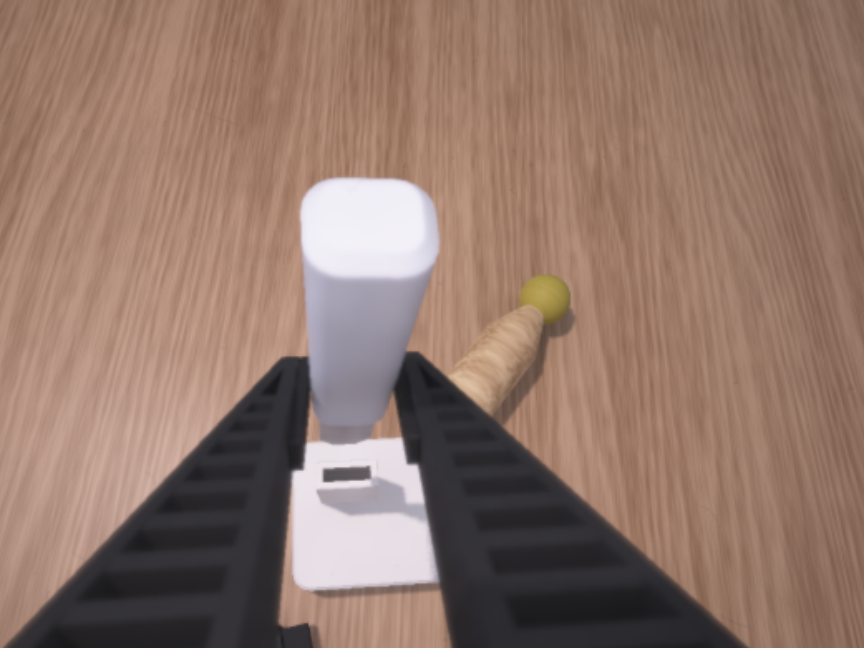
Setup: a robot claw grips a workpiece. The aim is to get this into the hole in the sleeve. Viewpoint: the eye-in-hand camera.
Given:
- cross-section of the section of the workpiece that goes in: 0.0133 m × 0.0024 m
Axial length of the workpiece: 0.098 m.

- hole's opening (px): [346, 474]
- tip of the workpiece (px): [343, 442]
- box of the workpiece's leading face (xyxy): [332, 440, 355, 444]
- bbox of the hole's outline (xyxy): [322, 465, 371, 482]
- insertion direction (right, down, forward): [-0.04, 0.34, 0.94]
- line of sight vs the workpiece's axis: 15°
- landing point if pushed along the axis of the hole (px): [346, 464]
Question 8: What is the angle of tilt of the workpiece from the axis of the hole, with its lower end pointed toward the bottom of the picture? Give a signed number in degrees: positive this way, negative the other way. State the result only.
0
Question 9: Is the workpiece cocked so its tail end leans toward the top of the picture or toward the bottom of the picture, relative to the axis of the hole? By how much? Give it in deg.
0°
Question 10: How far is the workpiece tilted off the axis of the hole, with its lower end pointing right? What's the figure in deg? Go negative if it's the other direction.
-4
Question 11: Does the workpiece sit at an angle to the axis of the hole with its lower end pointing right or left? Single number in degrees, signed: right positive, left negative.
-4
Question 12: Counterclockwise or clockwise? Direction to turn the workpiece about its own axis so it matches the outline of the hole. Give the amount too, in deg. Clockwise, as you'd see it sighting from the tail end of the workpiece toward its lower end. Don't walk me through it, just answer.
0°
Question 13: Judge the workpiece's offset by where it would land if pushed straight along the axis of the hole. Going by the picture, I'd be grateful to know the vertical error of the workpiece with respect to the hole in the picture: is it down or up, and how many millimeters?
Up, 3.1 mm
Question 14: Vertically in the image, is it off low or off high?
High
